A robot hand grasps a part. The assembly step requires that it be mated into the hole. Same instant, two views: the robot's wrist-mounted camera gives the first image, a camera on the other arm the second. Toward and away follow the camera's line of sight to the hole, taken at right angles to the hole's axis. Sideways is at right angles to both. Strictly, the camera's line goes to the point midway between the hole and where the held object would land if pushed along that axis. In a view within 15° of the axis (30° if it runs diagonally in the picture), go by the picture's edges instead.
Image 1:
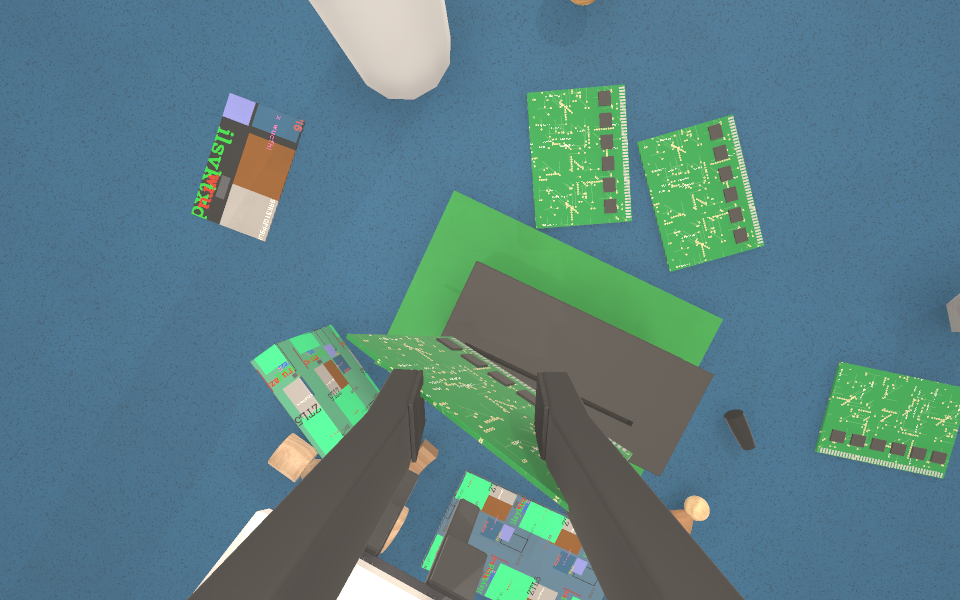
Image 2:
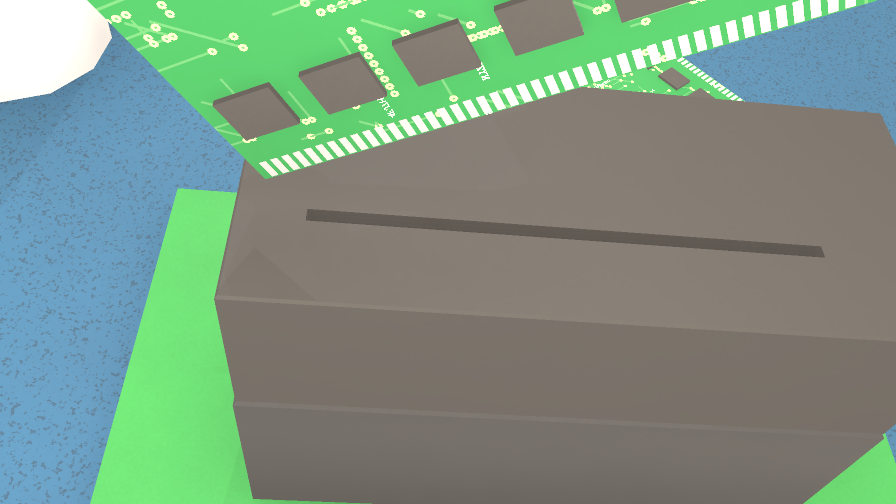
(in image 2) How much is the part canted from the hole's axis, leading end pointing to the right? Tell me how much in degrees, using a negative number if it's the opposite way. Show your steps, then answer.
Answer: Leading end at (532,98)
10 mm back along its center line: (508,48)
If it were straight, that would be at (546,40)
The difference has a component of 34.3 px to the left
At about 7.57 px/mm, that's 34.3 / 7.57 = 4.5 mm
Its back end leans asin(4.5 / 10) = 27° that way, so its leading end points to the right
So: 27
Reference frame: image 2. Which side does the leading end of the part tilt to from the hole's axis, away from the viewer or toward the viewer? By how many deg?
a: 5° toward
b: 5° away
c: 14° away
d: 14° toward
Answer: c
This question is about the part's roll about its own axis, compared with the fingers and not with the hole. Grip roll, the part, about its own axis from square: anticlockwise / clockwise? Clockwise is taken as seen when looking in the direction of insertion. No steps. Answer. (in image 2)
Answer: Clockwise
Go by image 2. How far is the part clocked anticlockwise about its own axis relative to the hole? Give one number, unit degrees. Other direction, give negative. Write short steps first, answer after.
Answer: Across its leading end, its midline runs from (278,172) to (855,3)
Matched to the hole, that would run from (278,174) to (854,1)
So it's rolled about 1° clockwise
So: -1
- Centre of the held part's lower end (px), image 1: (531,389)
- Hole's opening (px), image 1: (548,384)
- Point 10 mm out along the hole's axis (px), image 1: (551,390)
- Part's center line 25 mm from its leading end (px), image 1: (504,395)
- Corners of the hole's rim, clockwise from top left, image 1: (467,343), (630,420), (628,425), (465,347)
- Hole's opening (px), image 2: (572,233)
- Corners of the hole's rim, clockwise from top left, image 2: (315,209), (813,245), (817,257), (313,221)
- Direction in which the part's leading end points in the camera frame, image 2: [0.39, 0.51, 0.77]
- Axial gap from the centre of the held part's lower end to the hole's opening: 28.9 mm
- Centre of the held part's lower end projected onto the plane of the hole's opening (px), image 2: (499,227)
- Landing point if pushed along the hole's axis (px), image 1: (525,372)
